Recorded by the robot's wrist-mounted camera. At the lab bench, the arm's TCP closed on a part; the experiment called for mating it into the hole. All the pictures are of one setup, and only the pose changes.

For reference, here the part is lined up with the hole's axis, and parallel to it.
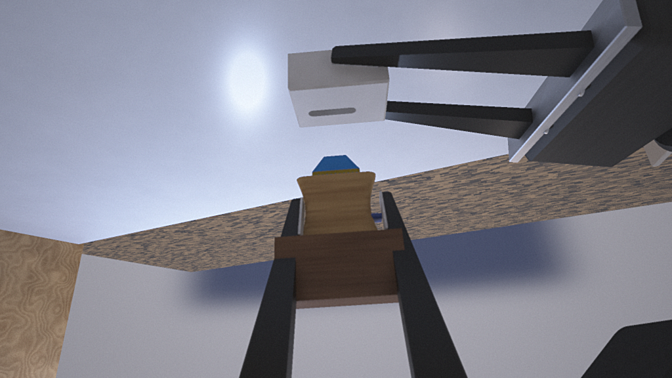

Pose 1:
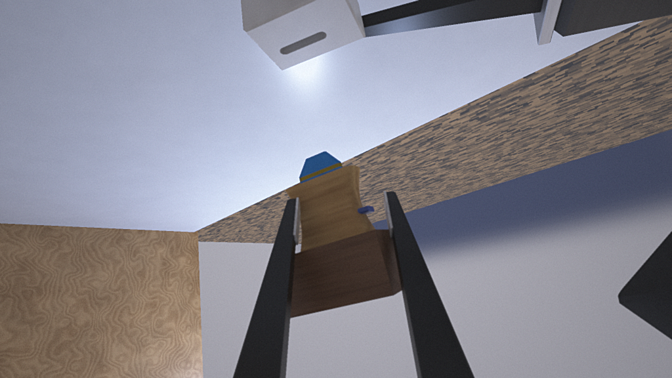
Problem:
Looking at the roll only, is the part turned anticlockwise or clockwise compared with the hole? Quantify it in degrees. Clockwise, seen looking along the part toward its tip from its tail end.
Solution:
Anticlockwise, 5°
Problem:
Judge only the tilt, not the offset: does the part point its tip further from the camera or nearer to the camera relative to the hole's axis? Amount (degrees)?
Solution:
Nearer, 5°
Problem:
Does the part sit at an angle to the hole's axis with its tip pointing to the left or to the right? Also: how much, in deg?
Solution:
Left, 6°
